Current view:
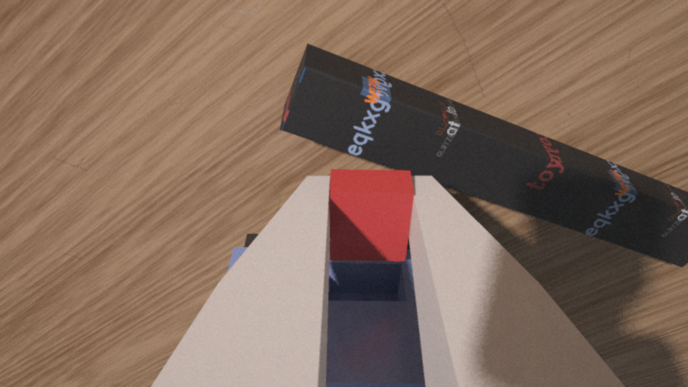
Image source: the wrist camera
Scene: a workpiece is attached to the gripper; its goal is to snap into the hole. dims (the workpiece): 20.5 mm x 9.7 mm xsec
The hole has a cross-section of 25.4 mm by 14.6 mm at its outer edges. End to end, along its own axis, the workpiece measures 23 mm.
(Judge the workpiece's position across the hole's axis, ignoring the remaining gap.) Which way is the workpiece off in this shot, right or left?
It's off to the right.
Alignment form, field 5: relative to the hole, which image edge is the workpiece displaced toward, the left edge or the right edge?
Right edge
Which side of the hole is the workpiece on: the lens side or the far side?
the far side
